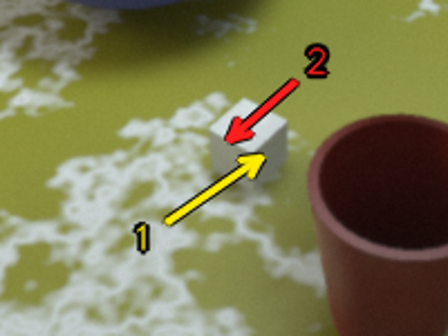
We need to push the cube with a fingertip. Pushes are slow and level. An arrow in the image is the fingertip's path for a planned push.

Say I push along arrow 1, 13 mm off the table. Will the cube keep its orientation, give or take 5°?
No
